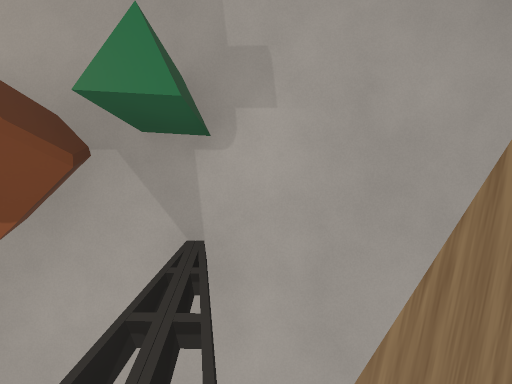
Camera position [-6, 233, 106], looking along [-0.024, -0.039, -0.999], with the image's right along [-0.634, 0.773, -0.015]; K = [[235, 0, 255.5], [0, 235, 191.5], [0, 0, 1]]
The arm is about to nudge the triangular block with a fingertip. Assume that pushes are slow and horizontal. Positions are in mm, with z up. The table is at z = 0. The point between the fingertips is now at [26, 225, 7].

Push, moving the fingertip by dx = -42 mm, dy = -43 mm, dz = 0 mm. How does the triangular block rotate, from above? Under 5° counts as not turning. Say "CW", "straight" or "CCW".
CCW
